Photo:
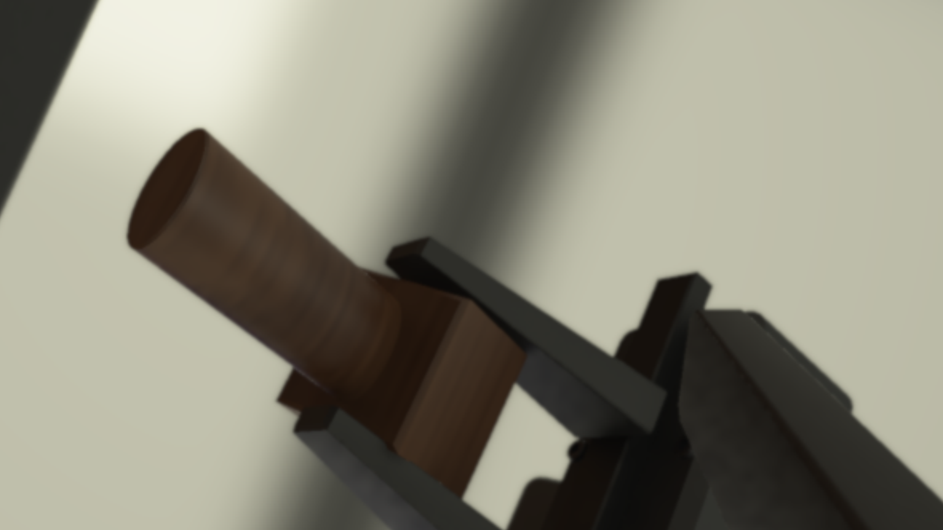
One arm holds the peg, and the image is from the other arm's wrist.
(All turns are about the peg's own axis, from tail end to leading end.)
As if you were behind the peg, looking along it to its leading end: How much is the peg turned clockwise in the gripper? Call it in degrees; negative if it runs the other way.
-6
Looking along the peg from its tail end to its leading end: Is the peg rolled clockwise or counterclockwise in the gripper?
Counterclockwise
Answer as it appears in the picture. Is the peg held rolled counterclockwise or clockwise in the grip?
Clockwise
